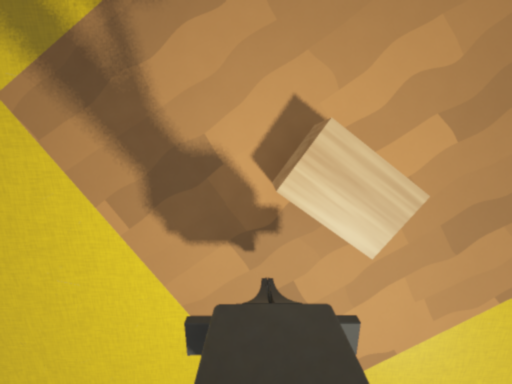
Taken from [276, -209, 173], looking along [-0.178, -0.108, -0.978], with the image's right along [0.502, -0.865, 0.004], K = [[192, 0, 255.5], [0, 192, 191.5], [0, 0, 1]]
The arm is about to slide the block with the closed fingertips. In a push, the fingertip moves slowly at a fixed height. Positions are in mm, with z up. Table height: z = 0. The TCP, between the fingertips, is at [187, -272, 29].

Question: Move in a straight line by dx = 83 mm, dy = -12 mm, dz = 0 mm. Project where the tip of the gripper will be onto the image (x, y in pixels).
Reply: [334, 207]

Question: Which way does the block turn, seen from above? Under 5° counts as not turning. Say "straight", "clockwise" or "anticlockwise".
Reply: straight

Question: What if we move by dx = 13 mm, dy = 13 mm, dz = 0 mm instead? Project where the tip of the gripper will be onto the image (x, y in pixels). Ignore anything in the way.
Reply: [261, 262]

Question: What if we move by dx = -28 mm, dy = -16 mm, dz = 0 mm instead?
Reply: [266, 314]
